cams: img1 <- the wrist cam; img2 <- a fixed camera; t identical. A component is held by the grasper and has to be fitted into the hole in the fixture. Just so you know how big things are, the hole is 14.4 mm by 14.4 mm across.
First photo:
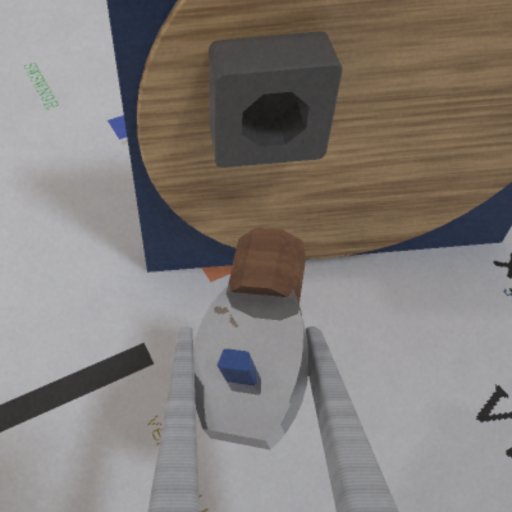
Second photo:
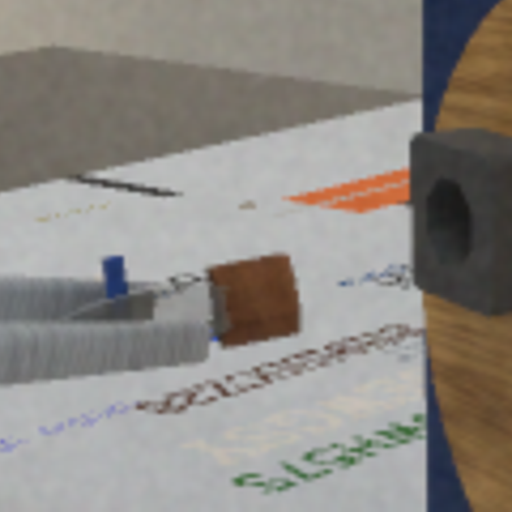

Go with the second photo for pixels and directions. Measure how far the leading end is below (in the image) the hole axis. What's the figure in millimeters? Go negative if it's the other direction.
7.7

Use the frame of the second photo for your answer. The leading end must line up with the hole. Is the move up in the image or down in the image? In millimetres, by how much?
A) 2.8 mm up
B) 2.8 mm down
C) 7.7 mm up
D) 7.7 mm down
C

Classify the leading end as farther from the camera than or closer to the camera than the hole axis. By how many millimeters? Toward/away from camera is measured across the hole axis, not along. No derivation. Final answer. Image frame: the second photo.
farther, 6.8 mm

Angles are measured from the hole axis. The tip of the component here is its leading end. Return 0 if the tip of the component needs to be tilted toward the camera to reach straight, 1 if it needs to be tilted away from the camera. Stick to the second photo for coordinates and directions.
1

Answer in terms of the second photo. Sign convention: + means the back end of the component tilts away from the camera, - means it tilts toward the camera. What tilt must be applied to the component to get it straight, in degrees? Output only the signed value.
-20
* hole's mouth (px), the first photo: [274, 120]
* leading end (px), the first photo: [272, 245]
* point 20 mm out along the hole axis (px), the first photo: [293, 184]
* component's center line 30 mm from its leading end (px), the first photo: [245, 391]
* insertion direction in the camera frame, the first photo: [-0.06, -0.75, 0.66]
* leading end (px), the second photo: [292, 292]
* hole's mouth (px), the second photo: [449, 223]
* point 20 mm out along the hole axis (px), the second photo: [346, 236]
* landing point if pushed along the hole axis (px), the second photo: [435, 273]
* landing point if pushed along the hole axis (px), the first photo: [251, 153]

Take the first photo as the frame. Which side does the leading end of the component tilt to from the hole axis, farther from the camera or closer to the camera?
closer

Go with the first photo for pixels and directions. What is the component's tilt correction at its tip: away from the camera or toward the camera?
The tip needs 3° away from the camera.
